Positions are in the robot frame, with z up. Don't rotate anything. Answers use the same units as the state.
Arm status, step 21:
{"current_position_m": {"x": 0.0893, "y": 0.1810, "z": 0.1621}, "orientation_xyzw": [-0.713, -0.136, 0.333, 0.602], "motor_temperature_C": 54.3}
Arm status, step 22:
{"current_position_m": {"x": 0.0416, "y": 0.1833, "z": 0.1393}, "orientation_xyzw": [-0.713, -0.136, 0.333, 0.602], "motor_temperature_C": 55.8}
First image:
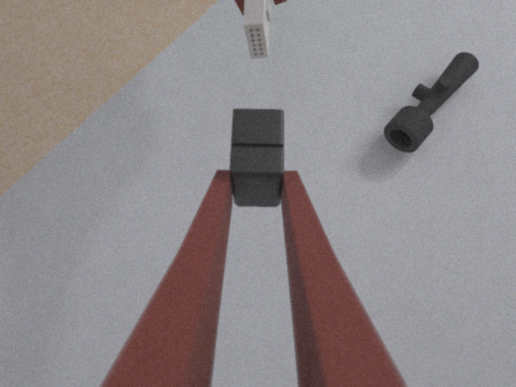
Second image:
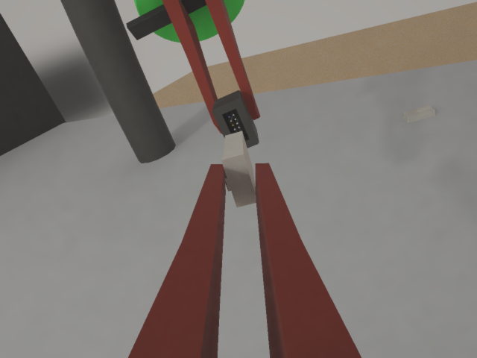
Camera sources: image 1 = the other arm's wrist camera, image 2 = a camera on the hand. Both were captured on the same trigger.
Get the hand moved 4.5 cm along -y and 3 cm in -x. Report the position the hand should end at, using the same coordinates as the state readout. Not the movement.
{"x": 0.0116, "y": 0.1383, "z": 0.1393}

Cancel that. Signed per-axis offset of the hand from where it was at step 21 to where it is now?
{"x": -0.0477, "y": 0.0023, "z": -0.0228}

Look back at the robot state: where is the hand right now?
{"x": 0.0416, "y": 0.1833, "z": 0.1393}
